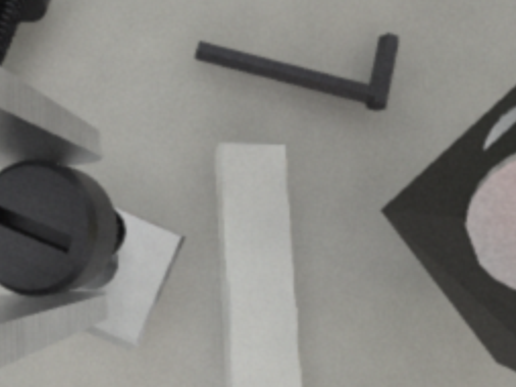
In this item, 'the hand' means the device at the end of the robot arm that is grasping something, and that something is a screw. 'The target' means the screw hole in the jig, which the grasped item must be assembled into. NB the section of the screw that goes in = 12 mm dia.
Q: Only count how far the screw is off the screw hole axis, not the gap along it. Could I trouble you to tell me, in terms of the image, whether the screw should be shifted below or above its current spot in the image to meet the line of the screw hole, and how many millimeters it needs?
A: Below, 4.4 mm
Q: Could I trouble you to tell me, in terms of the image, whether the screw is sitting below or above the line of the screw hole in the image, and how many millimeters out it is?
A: Above, 4.4 mm
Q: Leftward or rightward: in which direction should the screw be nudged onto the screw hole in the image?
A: Leftward
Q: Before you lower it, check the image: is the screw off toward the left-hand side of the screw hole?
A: No
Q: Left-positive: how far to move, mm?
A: 1.9 mm
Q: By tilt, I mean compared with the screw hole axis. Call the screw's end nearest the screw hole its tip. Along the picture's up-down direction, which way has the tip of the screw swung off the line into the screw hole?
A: Upward
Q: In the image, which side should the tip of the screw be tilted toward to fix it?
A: Left
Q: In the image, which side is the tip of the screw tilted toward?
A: Right
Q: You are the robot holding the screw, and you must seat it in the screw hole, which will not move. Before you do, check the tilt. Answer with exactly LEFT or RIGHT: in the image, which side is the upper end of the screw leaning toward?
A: LEFT
